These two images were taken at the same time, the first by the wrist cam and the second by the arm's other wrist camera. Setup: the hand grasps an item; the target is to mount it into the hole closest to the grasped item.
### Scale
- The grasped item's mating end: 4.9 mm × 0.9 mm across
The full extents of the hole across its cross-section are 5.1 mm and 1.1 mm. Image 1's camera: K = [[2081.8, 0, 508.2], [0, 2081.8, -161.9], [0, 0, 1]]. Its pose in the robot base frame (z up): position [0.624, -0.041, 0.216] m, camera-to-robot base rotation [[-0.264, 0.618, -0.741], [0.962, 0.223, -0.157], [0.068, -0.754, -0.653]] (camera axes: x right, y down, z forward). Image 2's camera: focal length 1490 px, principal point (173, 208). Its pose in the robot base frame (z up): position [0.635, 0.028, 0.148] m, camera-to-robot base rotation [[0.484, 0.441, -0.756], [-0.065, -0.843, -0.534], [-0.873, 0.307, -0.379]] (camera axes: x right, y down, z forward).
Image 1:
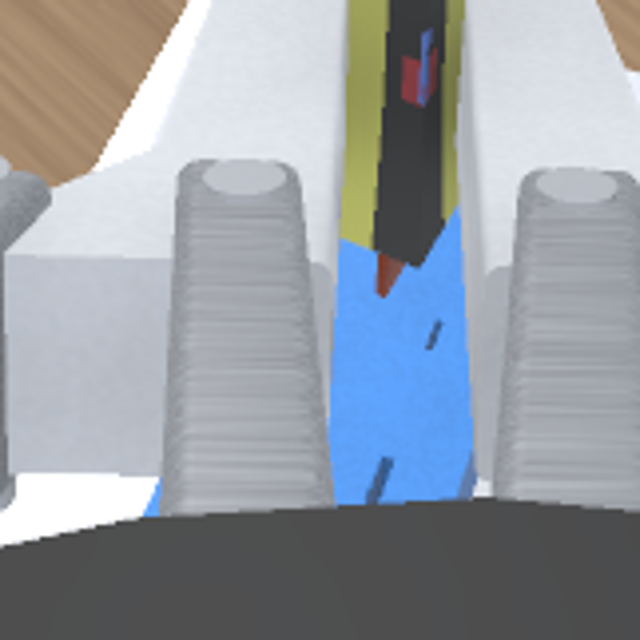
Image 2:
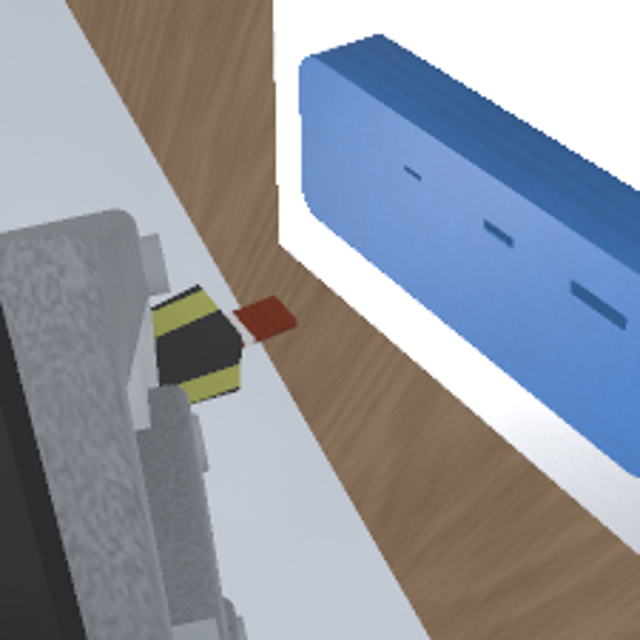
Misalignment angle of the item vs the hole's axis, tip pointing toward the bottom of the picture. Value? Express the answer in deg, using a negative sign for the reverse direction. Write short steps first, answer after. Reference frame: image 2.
Tip at (286, 310)
10 mm back along its center line: (206, 342)
If it were straight, that would be at (206, 342)
The difference has a component of 0.0 px toward the bottom of the picture
At about 9.47 px/mm, that's 0.0 / 9.47 = 0.0 mm
Its tail end leans asin(0.0 / 10) = 0° that way
Answer: 0
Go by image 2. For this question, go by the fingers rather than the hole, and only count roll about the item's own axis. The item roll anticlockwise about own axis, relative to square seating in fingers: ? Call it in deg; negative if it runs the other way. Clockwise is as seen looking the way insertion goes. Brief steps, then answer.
Across its tip, its midline runs from (274, 297) to (298, 324)
Square in the fingers, that would run from (274, 305) to (297, 316)
So it's rolled about 25° clockwise
Answer: -25
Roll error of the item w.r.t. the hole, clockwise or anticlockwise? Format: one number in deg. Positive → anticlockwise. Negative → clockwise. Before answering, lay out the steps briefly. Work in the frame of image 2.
Across its tip, its midline runs from (274, 297) to (298, 324)
Matched to the hole, that would run from (274, 299) to (298, 322)
So it's rolled about 8° clockwise
Answer: -8
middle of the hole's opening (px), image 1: (379, 481)
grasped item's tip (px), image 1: (393, 275)
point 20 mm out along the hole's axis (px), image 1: (386, 347)
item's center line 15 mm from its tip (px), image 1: (399, 153)
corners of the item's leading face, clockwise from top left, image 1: (401, 251), (411, 255), (385, 299), (375, 295)
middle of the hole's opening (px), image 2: (498, 234)
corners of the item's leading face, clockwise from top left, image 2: (274, 294), (298, 321), (298, 327), (273, 300)
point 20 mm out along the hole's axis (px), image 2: (354, 291)
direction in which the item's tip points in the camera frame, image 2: [0.87, -0.31, 0.38]
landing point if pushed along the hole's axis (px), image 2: (491, 229)
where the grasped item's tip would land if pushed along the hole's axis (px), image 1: (383, 470)
